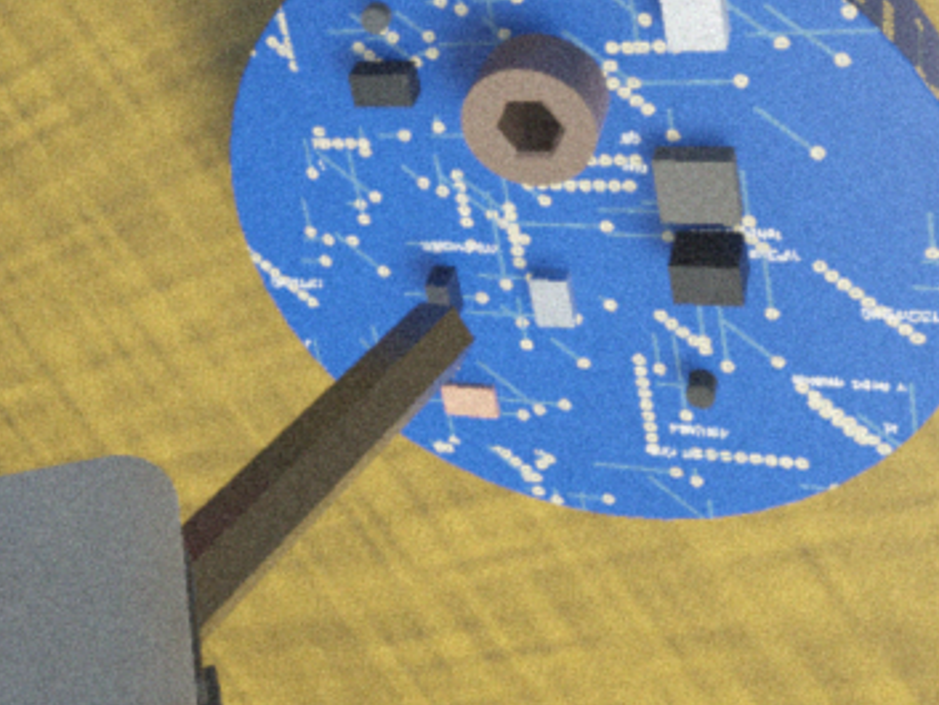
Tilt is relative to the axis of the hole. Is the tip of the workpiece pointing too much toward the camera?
No

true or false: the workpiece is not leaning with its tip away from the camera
false

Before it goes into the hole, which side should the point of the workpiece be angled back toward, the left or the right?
It should be angled back toward the left.

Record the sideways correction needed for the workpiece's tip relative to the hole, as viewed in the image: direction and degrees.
Left, 12.4°
